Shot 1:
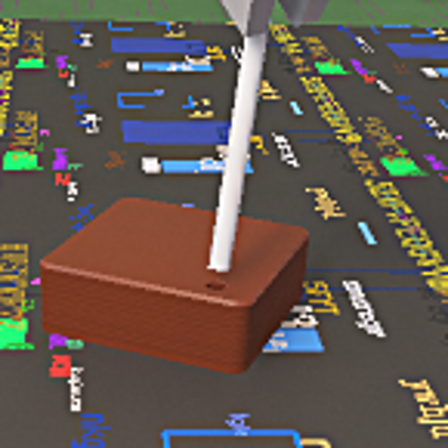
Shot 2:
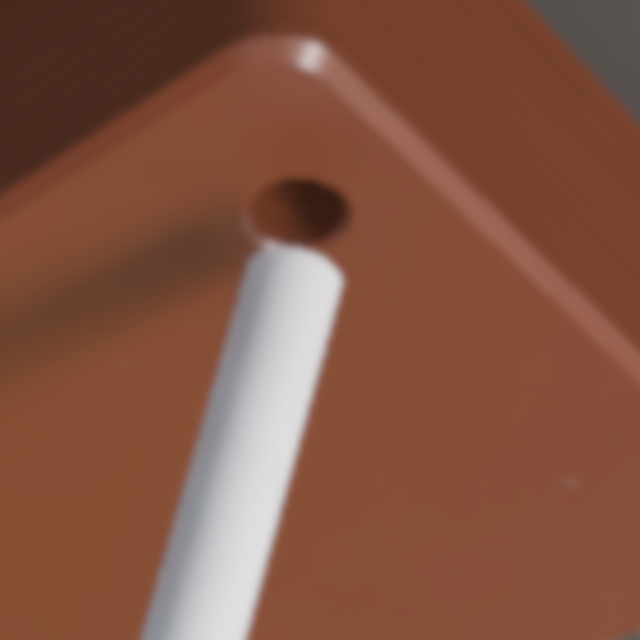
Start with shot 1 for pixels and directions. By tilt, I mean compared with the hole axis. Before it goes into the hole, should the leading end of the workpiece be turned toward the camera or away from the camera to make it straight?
away

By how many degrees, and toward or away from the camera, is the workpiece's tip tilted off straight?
14 degrees, toward the camera.

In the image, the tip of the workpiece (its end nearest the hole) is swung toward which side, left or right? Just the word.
left

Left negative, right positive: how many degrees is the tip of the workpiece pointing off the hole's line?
-5°
